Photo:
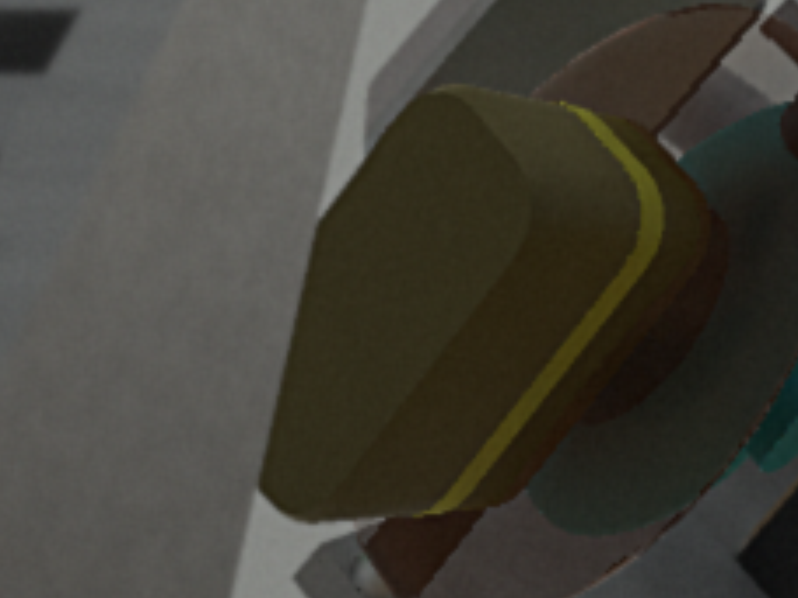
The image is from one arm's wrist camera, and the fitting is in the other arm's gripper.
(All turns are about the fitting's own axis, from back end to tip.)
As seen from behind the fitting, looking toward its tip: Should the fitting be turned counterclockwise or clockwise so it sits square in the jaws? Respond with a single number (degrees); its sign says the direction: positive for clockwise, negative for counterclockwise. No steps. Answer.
0
